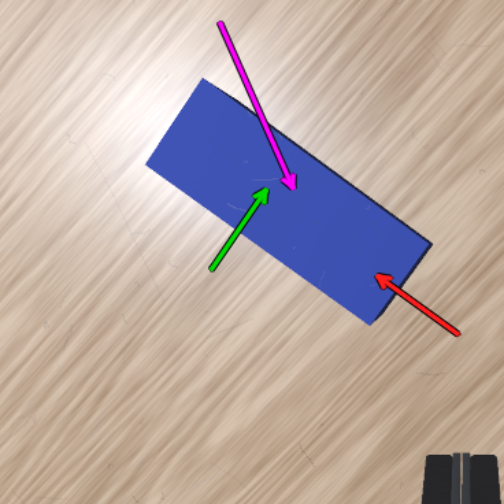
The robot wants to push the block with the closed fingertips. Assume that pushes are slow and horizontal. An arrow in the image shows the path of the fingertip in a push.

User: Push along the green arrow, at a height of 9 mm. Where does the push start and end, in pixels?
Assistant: From [211, 269] to [265, 190]

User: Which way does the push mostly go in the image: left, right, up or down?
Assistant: up

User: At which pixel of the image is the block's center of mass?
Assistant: [300, 207]

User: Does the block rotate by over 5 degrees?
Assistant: Yes.
